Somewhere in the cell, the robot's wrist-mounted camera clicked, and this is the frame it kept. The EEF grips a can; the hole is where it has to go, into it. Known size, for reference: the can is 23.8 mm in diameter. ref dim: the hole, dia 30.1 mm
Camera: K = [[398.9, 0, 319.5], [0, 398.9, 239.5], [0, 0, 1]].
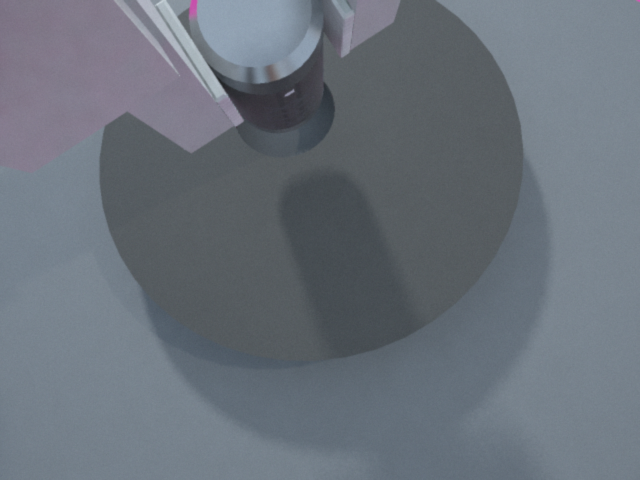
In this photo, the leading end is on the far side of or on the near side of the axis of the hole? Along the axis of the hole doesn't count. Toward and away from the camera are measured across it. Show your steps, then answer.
Leading end at (278, 90), hole at (284, 110)
Gap along the axis ≈ 12.6 mm
Pushed straight in, it lands at (285, 115)
Its miss has a component of 5.2 px to the near side
Scale that way ≈ 3.03 px/mm
Offset = 5.2 / 3.03 = 1.7 mm
Answer: Near side
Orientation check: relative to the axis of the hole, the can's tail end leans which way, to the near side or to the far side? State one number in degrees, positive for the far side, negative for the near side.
-13
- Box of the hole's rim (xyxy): [234, 66, 334, 157]
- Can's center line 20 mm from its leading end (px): (267, 55)
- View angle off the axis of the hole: 32°
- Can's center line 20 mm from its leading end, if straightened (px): (263, 35)
